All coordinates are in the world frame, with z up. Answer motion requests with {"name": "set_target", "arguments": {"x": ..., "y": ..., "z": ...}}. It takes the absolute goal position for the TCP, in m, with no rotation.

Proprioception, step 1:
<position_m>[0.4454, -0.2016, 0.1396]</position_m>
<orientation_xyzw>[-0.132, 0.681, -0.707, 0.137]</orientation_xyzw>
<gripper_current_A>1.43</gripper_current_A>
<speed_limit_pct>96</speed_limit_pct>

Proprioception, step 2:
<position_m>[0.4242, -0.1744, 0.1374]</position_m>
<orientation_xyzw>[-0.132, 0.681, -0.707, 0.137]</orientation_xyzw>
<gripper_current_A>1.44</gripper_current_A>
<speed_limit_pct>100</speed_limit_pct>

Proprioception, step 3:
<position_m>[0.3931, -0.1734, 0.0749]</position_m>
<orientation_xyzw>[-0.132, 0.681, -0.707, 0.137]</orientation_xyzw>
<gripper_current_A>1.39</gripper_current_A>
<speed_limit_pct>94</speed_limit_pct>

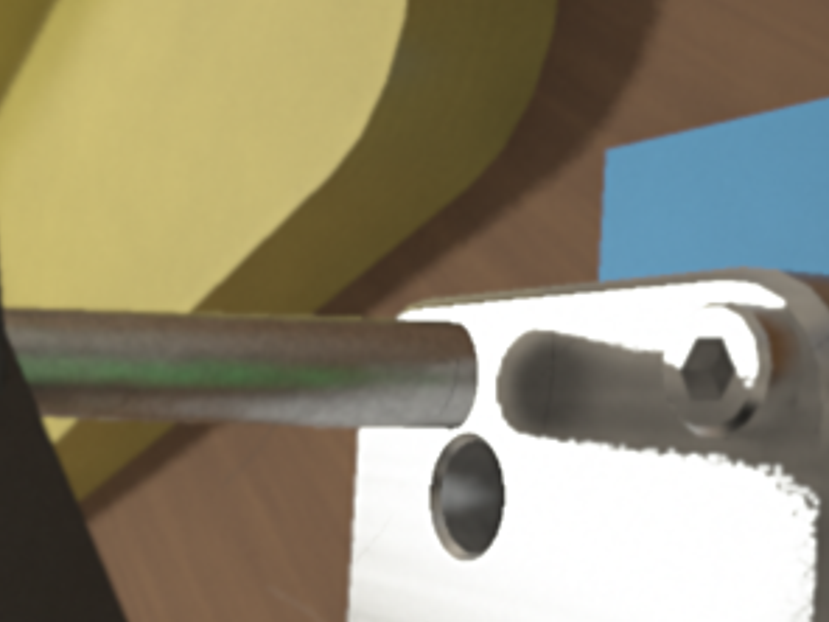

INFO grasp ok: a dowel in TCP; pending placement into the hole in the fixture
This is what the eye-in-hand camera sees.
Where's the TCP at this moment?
[0.3931, -0.1734, 0.0749]

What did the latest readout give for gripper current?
1.39 A

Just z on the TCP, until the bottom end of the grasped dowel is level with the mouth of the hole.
{"name": "set_target", "arguments": {"x": 0.3931, "y": -0.1734, "z": 0.0717}}
